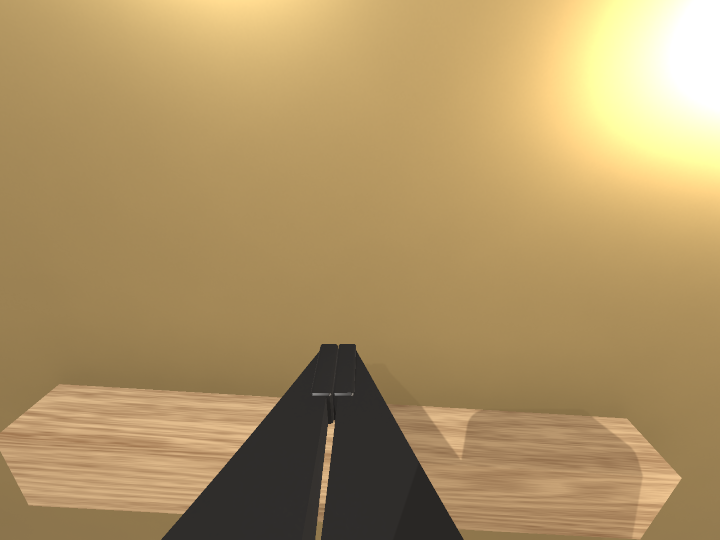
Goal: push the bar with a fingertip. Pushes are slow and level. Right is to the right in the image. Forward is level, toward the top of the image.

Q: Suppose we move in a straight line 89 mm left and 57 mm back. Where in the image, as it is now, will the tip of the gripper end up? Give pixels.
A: (130, 465)

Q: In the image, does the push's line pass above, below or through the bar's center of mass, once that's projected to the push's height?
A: Above it

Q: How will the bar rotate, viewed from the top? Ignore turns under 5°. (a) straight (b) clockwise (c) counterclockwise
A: c
